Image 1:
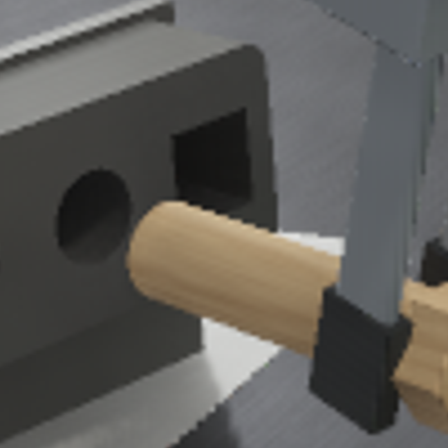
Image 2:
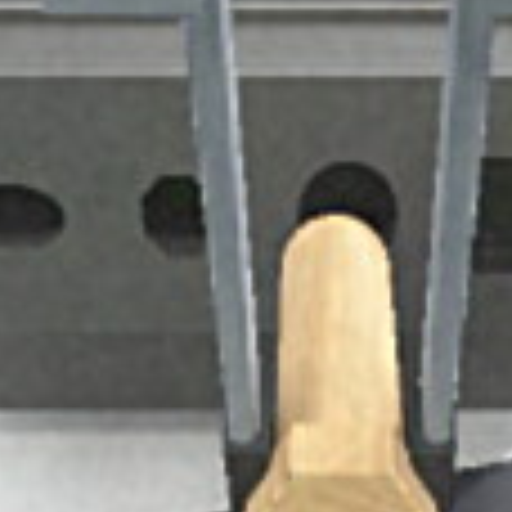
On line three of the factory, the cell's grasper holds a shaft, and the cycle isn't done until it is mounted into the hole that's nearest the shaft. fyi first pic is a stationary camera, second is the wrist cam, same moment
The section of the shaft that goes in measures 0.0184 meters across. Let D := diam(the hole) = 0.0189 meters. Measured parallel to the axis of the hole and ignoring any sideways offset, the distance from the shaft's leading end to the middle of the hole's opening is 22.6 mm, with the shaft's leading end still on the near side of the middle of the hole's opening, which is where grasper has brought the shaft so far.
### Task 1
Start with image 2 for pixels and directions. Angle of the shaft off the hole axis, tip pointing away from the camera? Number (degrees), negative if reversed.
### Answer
-2

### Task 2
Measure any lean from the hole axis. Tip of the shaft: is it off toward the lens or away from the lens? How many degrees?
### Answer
Toward the lens, 2°

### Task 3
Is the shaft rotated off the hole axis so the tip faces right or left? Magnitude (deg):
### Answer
Left, 1°
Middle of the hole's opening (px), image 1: (94, 217)
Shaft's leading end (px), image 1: (165, 249)
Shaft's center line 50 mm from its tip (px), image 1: (364, 321)
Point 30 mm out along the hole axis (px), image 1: (201, 252)
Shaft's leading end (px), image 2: (335, 272)
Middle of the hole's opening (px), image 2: (347, 217)
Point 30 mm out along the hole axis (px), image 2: (348, 288)
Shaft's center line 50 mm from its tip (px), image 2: (339, 430)
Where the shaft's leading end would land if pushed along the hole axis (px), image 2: (335, 219)
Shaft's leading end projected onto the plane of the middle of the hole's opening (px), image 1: (85, 223)

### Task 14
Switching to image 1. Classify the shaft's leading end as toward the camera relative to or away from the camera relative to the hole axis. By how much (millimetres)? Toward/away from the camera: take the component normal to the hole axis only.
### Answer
Toward, 1.7 mm

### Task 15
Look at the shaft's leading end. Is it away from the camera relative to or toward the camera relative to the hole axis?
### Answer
Toward
